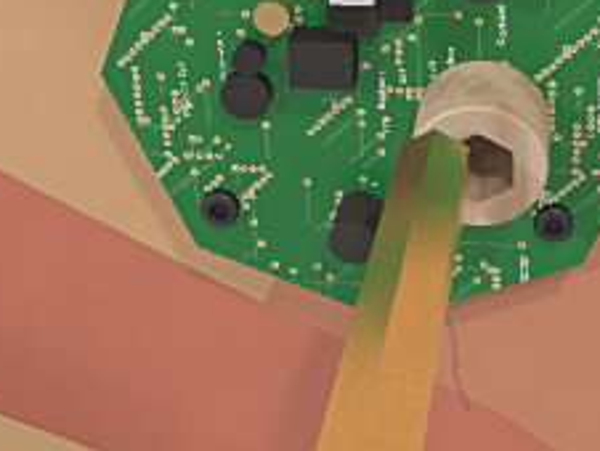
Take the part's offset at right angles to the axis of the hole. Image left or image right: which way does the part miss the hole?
Image left
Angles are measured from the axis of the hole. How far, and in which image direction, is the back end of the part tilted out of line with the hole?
2° to the left
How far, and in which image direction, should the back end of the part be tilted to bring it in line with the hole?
2° to the right
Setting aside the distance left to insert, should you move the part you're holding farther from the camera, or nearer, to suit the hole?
Farther
